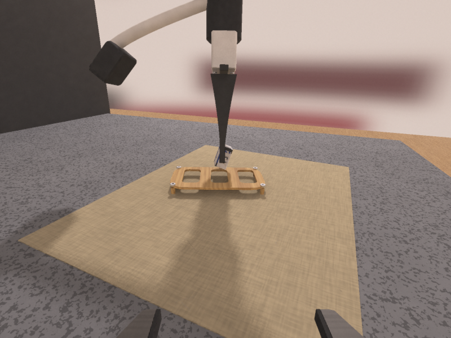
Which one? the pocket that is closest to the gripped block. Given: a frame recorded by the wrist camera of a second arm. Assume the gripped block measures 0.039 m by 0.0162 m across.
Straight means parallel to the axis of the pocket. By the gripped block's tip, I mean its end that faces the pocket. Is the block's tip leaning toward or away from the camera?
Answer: It's leaning toward the camera.
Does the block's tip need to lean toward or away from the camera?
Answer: It needs to lean away from the camera.
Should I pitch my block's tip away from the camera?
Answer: Yes.
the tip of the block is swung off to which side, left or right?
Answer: left
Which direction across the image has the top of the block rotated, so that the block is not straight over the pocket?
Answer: Right
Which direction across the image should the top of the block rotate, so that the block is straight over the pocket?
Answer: Left
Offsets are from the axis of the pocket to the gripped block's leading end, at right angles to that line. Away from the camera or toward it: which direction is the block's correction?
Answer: Toward the camera.
